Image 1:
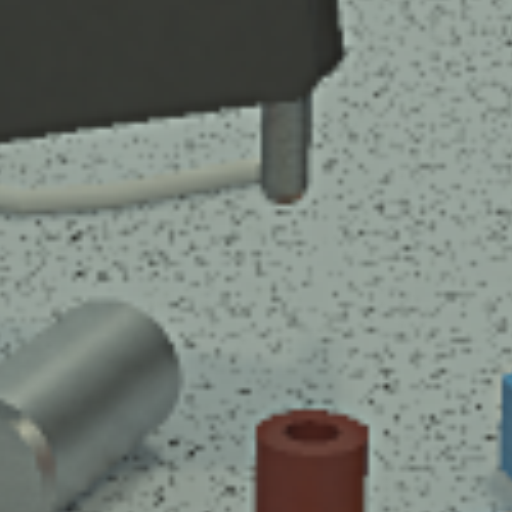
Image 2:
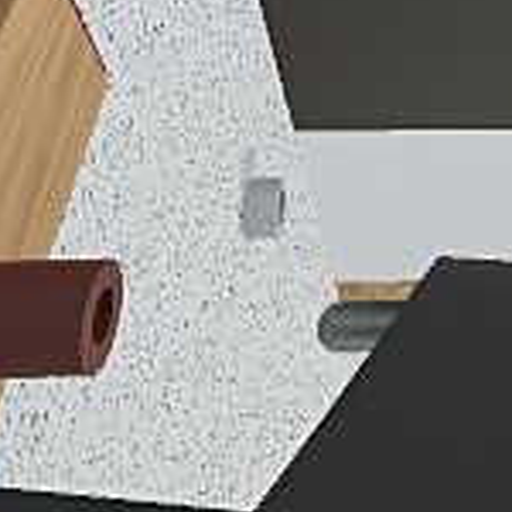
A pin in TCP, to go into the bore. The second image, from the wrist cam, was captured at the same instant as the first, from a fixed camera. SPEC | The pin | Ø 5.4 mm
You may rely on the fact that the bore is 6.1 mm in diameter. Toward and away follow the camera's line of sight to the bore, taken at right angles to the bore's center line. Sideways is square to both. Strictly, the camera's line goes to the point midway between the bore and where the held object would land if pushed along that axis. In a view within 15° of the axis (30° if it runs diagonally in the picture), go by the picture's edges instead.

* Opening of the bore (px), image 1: [312, 432]
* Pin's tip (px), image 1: [283, 203]
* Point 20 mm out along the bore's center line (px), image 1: [317, 260]
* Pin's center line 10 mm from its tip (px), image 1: [287, 114]
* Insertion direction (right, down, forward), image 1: [-0.02, 0.93, 0.38]
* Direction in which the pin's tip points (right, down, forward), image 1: [-0.03, 0.92, 0.38]
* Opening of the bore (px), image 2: [103, 315]
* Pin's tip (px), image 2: [317, 327]
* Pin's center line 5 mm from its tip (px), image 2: [360, 326]
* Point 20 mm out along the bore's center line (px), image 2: [273, 311]
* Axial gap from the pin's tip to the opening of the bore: 26 mm
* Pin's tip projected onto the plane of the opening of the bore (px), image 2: [88, 333]
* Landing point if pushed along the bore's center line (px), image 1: [277, 425]
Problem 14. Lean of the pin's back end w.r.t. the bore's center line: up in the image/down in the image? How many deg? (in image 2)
0°
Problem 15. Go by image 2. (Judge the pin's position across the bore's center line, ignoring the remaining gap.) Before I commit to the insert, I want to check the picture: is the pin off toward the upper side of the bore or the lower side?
It's off toward the lower side in the picture.
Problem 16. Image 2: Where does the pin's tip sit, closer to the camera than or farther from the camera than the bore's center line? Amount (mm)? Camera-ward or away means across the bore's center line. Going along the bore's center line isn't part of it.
Closer, 4 mm
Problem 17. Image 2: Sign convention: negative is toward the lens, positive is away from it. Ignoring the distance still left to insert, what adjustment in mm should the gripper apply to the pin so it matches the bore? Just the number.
4
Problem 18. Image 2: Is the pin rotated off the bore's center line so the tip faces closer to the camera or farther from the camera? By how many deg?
Closer, 1°
